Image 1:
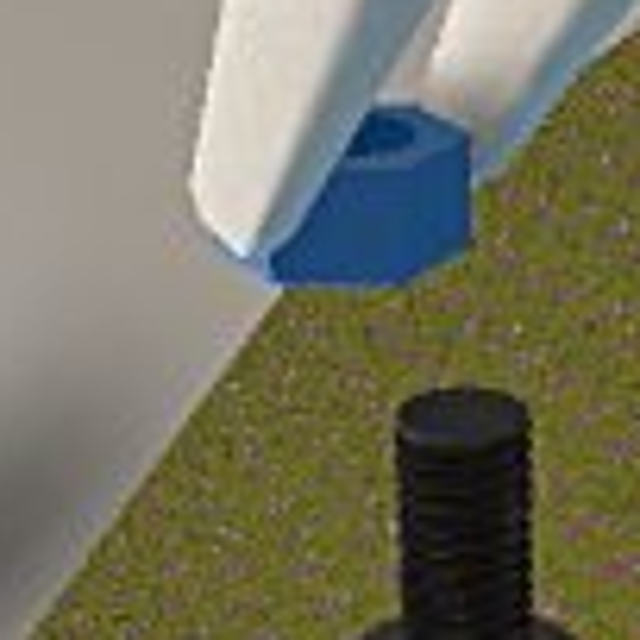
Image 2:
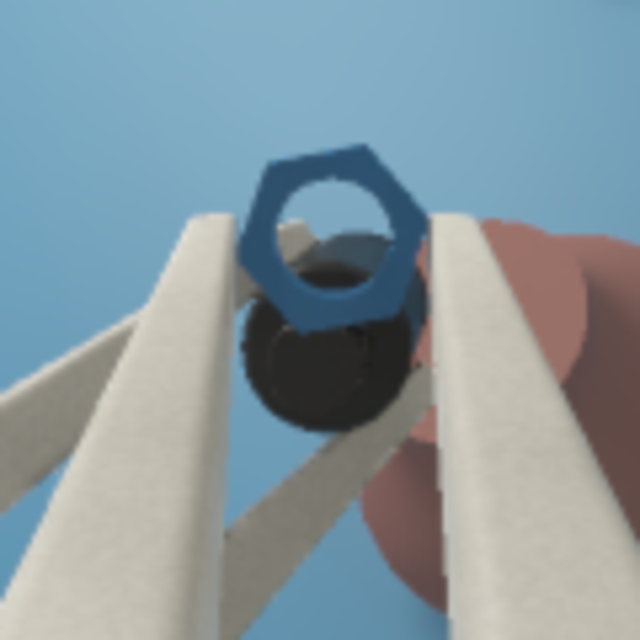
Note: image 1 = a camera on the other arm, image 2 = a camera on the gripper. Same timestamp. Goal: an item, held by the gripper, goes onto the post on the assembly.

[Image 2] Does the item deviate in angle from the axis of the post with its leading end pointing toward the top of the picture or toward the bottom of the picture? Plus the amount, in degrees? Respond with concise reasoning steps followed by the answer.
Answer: Leading end at [334, 233]
10 mm back along its center line: [330, 241]
If it were straight, that would be at [326, 240]
The difference has a component of 1.3 px toward the bottom of the picture
At about 13.83 px/mm, that's 1.3 / 13.83 = 0.1 mm
Its back end leans asin(0.1 / 10) = 1° that way, so its leading end points toward the top of the picture
So: 1 degree up

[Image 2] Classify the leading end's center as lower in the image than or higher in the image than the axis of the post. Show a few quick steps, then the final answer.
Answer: Leading end at [334, 233], post at [313, 366]
Gap along the axis ≈ 6.5 mm
Pushed straight on, it lands at [339, 230]
Its miss has a component of 136.7 px toward the top of the picture
Scale that way ≈ 12.63 px/mm
Offset = 136.7 / 12.63 = 10.8 mm
So: higher
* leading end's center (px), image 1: [341, 249]
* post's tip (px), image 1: [462, 411]
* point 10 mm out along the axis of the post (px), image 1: [460, 241]
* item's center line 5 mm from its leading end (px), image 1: [341, 165]
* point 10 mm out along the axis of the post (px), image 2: [304, 380]
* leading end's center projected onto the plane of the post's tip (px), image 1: [345, 355]
